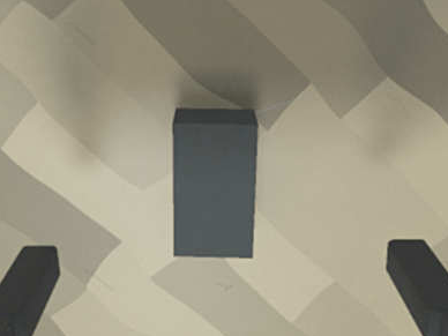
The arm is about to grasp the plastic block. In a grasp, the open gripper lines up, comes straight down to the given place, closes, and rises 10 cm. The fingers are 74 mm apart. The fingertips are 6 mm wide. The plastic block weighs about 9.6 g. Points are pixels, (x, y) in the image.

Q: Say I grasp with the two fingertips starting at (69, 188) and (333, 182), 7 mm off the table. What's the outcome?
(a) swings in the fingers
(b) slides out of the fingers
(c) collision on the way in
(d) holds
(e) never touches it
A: d
